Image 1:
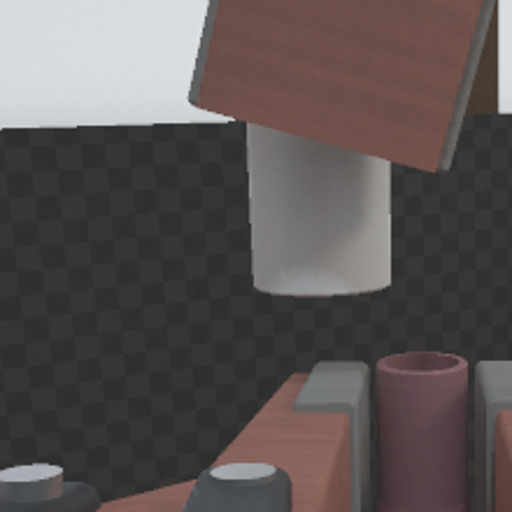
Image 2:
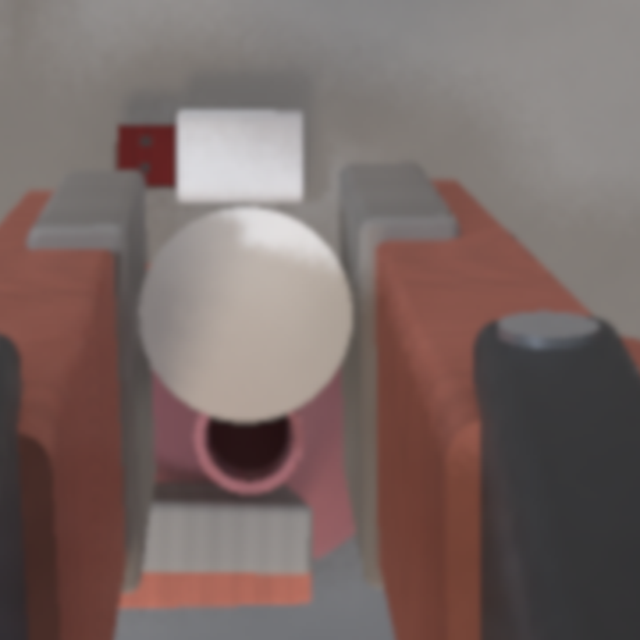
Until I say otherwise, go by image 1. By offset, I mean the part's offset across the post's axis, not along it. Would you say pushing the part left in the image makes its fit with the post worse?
Yes
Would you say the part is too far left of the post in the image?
Yes
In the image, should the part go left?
No
